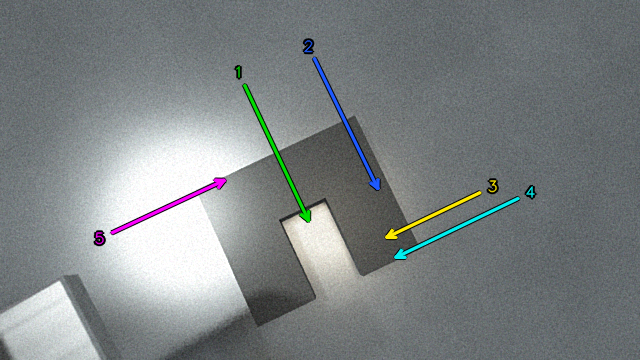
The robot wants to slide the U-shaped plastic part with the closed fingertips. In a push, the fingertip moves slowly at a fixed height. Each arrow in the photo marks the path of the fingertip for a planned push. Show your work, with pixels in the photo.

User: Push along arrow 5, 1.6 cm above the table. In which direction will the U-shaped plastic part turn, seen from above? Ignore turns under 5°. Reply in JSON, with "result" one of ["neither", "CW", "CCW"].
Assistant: Center of mass: (305, 215)
Path: (112, 232) to (224, 180)
Looking along the push, its line passes 2.7 cm left of the center of mass.
Pushing on the left turns it clockwise.
Answer: {"result": "CW"}
